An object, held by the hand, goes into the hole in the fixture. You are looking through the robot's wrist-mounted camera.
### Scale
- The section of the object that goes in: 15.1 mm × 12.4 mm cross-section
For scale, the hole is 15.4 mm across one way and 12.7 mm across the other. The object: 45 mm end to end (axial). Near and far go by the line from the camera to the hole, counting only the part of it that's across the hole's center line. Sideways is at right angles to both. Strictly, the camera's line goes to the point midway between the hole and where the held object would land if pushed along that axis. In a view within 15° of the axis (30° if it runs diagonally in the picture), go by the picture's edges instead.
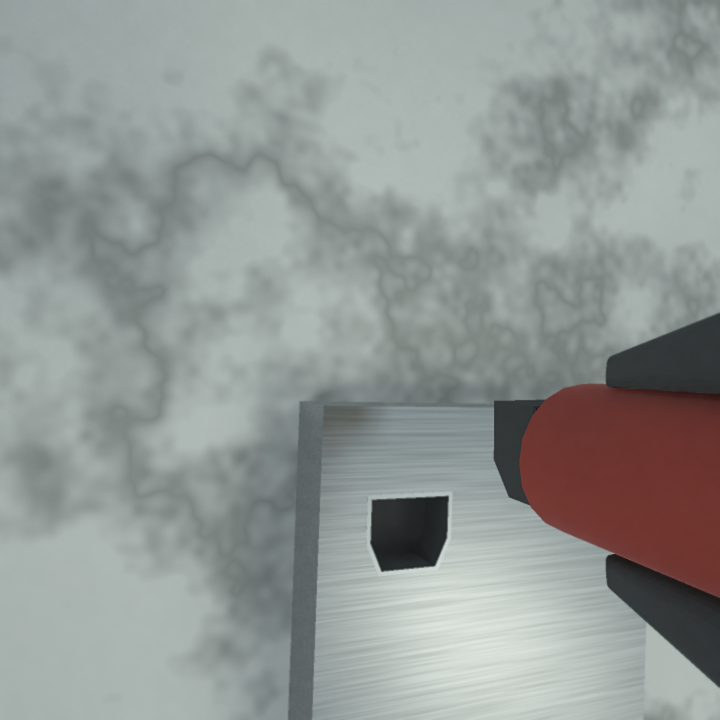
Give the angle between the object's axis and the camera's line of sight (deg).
37°

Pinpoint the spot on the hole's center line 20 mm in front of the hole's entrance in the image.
(472, 566)

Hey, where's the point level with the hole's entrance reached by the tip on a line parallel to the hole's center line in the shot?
(420, 423)

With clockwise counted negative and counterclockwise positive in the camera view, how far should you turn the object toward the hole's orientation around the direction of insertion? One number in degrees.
-2°

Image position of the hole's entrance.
(409, 533)

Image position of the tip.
(543, 446)

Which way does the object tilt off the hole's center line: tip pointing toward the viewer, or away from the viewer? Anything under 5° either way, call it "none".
none

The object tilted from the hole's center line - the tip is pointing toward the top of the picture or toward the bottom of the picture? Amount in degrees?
up, 2°

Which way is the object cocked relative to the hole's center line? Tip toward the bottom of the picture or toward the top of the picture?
up

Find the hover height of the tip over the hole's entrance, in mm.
34 mm
